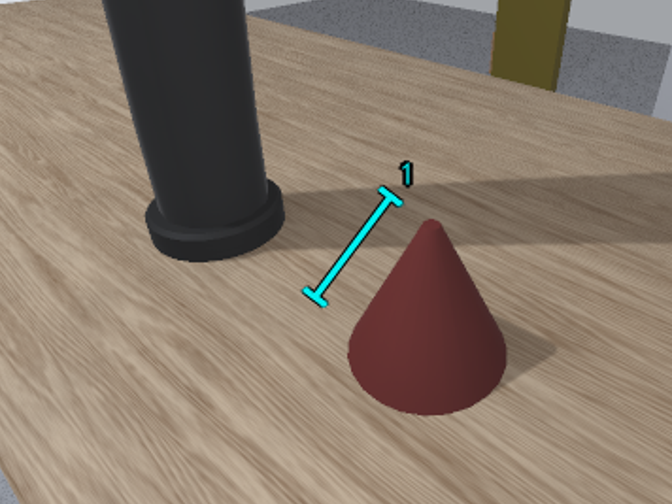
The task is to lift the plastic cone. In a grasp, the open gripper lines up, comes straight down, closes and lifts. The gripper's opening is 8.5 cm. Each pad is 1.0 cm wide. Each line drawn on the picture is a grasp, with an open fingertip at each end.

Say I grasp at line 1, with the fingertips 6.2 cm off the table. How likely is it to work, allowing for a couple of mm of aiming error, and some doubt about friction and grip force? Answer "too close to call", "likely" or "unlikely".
unlikely
